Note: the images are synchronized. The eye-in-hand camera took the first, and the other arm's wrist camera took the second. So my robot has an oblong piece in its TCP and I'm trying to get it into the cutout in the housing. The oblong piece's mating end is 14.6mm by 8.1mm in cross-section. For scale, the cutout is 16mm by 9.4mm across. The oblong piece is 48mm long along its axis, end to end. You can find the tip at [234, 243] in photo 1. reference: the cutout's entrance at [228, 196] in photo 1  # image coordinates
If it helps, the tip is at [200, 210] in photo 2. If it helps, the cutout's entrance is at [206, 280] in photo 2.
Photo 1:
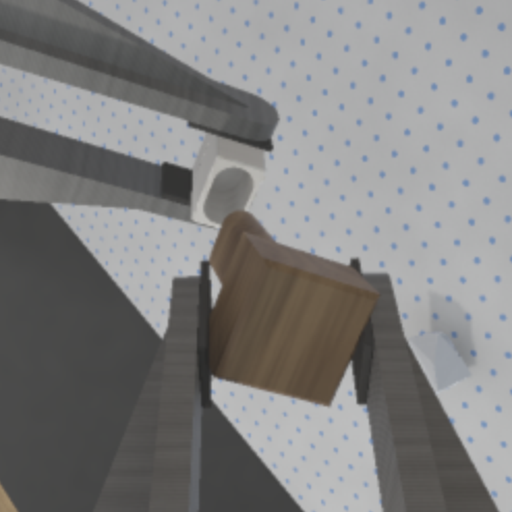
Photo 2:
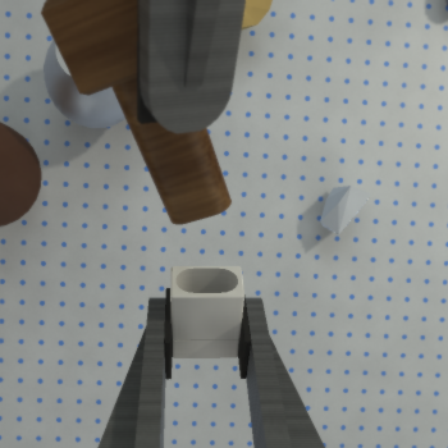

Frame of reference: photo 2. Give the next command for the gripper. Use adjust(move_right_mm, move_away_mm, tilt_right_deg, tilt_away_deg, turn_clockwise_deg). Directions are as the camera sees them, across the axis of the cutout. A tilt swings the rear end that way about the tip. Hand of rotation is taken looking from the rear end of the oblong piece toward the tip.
adjust(2.1, 0.0, 20, -3, -3)
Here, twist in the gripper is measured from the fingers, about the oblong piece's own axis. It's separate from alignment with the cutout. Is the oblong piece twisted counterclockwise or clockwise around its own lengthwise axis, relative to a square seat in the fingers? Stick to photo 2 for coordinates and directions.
clockwise
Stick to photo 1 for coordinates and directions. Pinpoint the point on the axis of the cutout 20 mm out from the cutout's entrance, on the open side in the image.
[230, 248]
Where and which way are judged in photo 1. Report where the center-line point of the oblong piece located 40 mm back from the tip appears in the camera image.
[285, 317]
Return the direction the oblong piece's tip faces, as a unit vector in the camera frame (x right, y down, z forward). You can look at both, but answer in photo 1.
[-0.23, -0.35, 0.91]
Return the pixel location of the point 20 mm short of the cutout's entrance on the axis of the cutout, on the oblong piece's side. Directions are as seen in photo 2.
[209, 214]
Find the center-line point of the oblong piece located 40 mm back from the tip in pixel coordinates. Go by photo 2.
[127, 22]
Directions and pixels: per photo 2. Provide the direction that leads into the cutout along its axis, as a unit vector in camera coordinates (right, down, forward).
[-0.01, 0.71, 0.70]
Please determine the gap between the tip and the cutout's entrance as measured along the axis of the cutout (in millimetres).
21 mm
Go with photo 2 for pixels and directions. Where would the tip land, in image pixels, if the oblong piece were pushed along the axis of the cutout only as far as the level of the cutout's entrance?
[198, 280]
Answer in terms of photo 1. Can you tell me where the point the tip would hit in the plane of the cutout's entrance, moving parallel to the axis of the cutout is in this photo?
[231, 189]
